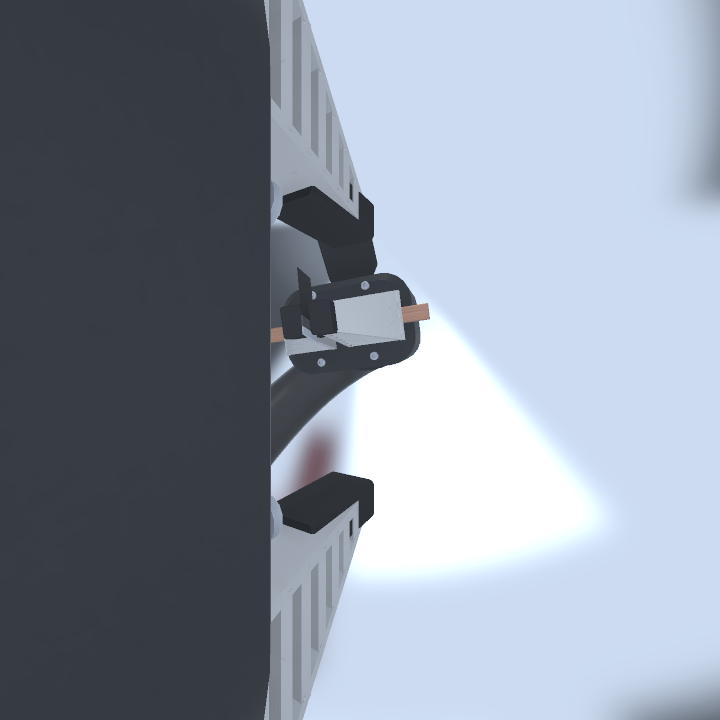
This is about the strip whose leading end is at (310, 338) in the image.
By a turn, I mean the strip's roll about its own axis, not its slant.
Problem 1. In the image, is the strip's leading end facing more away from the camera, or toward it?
toward
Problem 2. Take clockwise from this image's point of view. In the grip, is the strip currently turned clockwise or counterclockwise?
counterclockwise
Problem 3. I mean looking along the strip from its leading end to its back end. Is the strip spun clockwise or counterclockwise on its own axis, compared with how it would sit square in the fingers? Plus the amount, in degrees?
counterclockwise, 14°
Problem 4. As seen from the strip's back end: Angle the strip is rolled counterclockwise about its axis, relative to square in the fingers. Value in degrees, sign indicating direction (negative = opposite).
-14
